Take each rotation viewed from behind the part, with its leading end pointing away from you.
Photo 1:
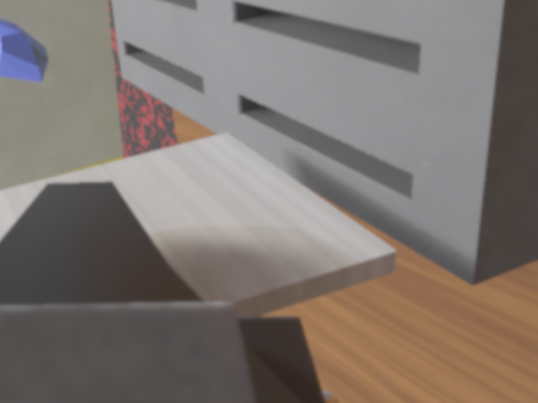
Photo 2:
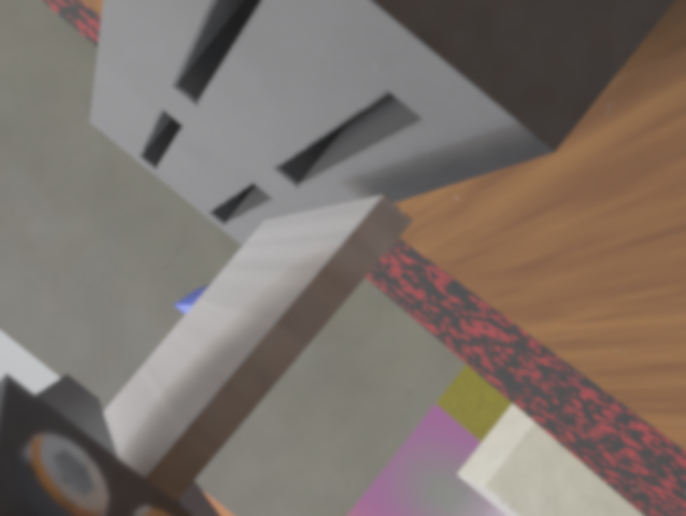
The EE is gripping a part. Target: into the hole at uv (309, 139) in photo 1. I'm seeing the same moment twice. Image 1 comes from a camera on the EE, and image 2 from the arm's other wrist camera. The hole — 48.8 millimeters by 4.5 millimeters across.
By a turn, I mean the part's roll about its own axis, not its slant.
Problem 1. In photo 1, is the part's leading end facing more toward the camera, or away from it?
Away

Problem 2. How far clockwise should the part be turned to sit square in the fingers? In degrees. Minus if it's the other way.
15
